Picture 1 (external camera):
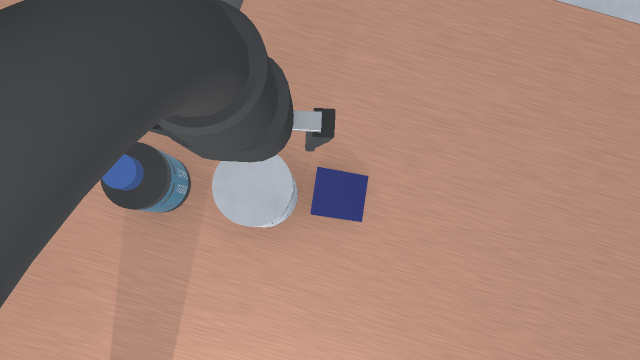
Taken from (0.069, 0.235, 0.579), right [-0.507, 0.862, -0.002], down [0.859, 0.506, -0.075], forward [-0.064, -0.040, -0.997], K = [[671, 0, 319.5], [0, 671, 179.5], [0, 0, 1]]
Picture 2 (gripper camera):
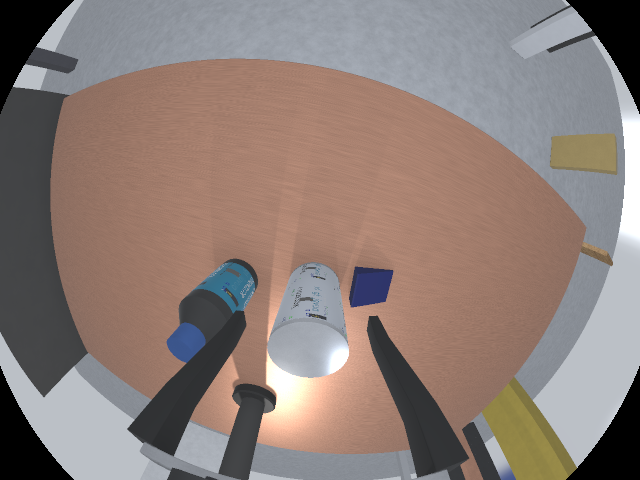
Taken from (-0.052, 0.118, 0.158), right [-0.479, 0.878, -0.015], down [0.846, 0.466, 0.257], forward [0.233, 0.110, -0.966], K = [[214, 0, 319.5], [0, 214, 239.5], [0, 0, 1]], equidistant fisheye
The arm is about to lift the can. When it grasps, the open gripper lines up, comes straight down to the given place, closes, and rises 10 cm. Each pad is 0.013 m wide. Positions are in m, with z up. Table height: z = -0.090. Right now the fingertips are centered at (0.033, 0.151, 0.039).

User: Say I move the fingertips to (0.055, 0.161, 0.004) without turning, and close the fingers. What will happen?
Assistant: It's held firmly, and lifts cleanly.

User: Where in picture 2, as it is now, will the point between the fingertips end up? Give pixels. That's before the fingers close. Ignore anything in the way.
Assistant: (307, 321)

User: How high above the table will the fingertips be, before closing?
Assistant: 0.094 m
